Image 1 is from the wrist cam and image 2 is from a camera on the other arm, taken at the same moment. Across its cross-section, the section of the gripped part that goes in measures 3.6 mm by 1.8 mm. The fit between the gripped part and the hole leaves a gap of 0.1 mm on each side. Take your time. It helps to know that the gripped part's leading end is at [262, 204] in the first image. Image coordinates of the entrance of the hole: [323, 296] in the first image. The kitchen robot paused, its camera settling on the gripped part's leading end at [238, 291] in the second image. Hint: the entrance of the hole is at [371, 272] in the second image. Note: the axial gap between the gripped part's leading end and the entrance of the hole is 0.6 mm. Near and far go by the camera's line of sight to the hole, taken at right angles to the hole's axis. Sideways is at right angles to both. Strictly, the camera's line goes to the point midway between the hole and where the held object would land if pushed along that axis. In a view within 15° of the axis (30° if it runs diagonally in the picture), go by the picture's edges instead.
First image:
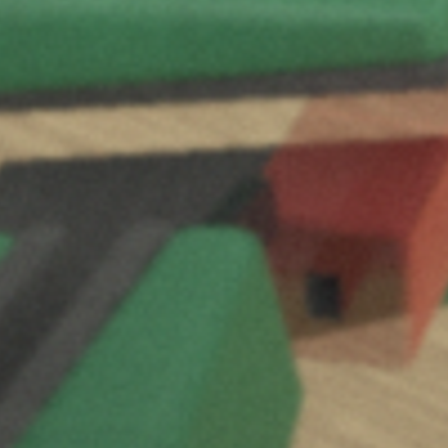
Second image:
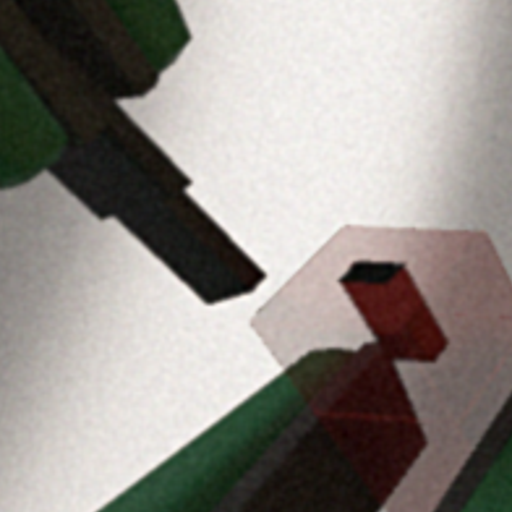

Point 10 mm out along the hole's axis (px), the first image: [252, 428]
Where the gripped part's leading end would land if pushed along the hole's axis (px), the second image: [243, 297]
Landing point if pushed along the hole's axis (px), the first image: [266, 197]
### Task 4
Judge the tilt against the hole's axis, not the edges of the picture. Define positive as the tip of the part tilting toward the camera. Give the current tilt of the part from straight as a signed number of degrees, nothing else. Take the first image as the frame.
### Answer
-13
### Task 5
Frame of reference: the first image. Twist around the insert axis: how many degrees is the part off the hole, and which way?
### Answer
11°, counterclockwise
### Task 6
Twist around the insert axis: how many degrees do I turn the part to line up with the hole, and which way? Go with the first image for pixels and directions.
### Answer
11°, clockwise
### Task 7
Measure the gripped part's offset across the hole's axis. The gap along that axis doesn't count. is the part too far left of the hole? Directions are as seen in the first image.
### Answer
yes
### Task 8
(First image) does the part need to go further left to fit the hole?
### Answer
no
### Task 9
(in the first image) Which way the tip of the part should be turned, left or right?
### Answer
It should be turned to the left.
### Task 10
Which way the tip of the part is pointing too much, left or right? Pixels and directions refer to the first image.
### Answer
It points too much to the right.
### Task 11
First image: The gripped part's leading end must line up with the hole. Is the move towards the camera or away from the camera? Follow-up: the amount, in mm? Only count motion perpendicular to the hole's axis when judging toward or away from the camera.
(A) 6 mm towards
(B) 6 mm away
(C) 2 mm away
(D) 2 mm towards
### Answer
B
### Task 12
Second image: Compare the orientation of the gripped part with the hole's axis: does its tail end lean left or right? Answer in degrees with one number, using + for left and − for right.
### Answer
+8
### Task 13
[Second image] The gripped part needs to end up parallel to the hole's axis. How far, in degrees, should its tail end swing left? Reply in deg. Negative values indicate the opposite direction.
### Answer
-8
